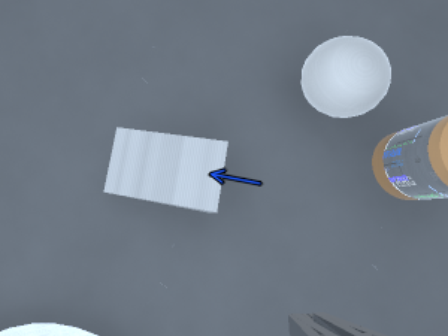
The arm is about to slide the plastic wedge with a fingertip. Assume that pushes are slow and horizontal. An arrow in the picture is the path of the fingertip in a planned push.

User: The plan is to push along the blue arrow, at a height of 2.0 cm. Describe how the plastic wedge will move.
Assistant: It slides along with almost no turn.
